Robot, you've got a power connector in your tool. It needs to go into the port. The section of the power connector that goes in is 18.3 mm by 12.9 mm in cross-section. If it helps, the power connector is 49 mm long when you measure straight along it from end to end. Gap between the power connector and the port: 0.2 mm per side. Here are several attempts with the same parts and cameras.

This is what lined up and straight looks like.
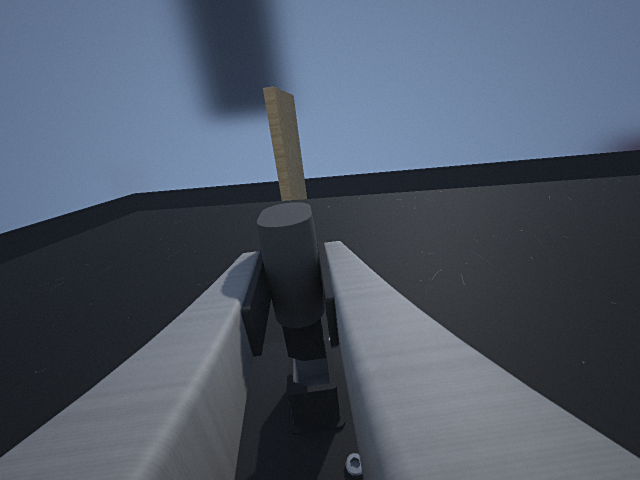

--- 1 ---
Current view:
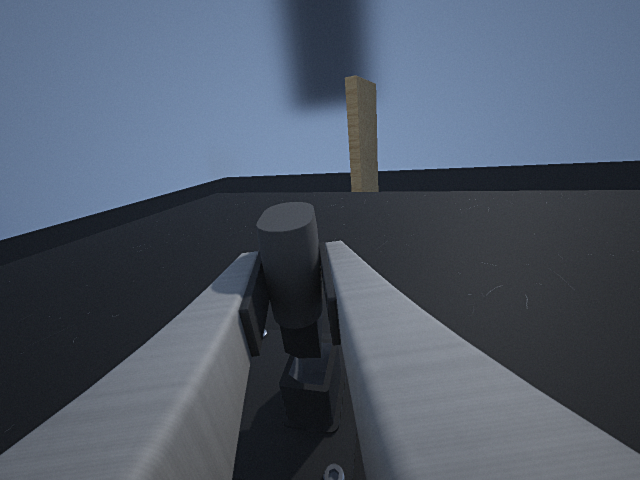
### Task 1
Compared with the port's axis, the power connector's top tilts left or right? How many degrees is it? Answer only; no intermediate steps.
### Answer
Right, 1 degree
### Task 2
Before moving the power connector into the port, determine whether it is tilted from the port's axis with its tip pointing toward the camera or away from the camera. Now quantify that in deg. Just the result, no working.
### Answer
Away, 4 degrees
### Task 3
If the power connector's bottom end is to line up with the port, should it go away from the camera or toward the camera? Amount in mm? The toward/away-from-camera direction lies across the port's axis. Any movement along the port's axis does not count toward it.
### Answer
Toward, 3.7 mm
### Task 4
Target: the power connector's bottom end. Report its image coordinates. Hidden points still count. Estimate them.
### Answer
x=304, y=337
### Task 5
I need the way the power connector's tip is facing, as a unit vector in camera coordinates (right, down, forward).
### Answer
[0.08, 0.89, 0.44]

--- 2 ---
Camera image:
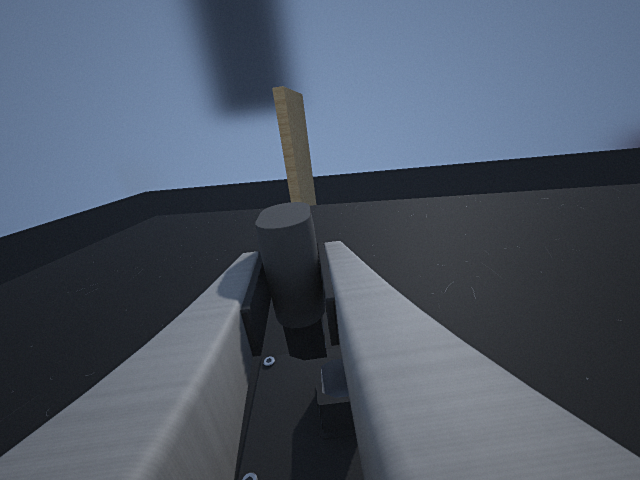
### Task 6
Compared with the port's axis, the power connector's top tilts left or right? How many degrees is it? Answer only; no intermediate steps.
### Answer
Left, 1 degree
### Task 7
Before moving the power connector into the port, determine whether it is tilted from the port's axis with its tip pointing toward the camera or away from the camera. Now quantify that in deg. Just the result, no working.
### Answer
0 degrees
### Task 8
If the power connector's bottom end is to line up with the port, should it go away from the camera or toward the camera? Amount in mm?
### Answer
Away, 5.4 mm
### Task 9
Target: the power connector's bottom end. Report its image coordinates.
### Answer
x=307, y=340
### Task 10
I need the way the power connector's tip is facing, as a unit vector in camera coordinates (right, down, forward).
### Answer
[0.12, 0.91, 0.40]

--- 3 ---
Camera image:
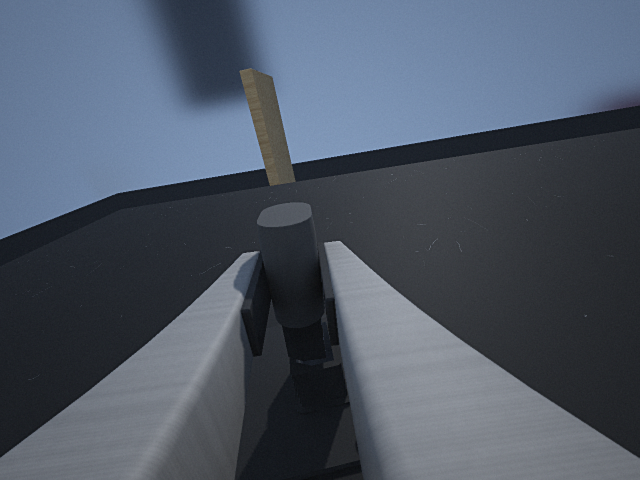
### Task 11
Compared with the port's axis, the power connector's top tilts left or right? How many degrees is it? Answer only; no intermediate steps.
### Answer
Right, 5 degrees
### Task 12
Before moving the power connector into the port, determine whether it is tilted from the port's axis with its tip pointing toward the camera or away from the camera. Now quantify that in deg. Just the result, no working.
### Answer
Toward, 3 degrees
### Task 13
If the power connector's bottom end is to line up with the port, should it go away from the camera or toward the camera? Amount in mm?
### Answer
Away, 0.1 mm
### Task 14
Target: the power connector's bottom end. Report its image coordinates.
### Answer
x=306, y=341
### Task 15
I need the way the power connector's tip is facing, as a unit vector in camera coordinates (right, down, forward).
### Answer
[0.11, 0.92, 0.39]

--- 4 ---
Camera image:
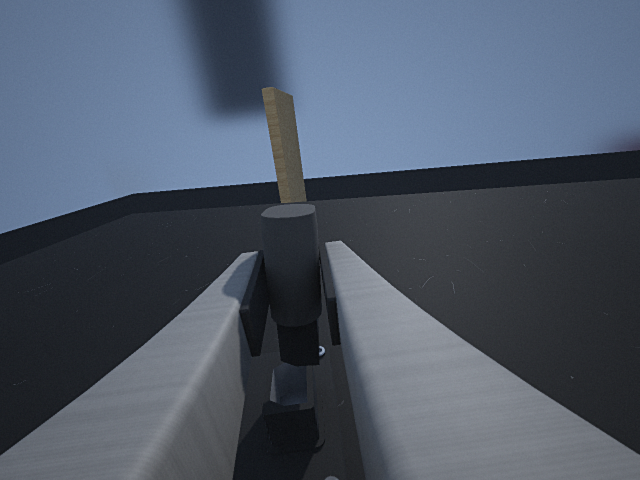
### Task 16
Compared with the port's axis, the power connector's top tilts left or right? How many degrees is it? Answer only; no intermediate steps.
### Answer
Right, 5 degrees
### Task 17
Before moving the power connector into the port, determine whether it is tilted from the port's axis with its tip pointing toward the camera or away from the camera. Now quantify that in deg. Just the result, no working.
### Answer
Toward, 6 degrees
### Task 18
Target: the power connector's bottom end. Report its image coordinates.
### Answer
x=301, y=347
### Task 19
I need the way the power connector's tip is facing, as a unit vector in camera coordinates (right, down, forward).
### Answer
[0.05, 0.96, 0.28]

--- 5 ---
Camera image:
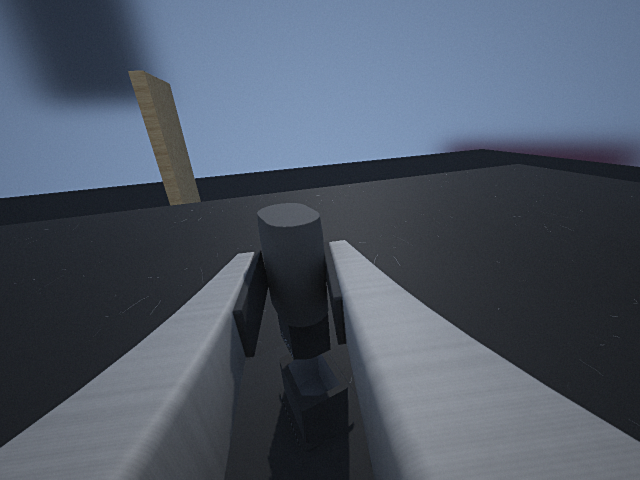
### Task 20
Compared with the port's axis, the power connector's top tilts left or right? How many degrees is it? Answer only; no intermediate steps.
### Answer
Left, 1 degree
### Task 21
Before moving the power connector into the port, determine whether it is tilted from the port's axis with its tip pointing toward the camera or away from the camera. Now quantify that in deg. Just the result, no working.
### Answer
Toward, 2 degrees
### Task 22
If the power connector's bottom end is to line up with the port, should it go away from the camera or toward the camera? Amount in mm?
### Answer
Toward, 6.8 mm
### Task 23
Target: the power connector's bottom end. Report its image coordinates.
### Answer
x=303, y=340
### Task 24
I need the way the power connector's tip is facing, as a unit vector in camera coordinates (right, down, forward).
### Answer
[0.07, 0.91, 0.40]

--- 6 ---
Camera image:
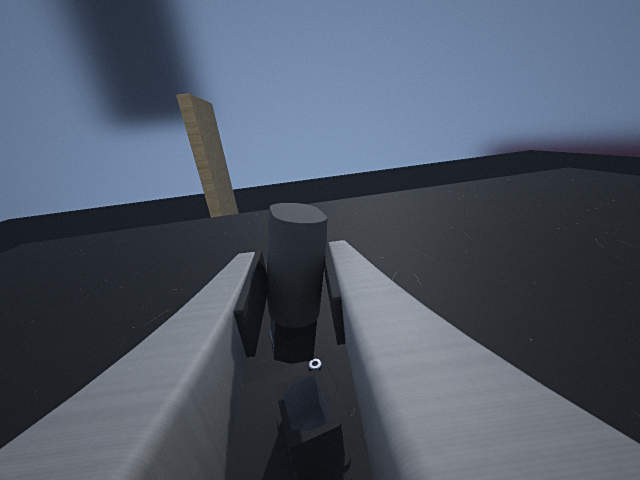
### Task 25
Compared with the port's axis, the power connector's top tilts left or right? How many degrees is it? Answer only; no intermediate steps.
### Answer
Right, 11 degrees
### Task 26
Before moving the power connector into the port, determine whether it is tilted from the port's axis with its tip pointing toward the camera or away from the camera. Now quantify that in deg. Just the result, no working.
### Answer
0 degrees
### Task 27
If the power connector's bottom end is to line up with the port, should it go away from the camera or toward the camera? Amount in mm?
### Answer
Toward, 11.9 mm
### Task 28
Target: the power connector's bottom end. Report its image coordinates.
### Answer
x=289, y=344
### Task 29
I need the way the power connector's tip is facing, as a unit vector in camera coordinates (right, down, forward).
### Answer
[-0.08, 0.94, 0.34]
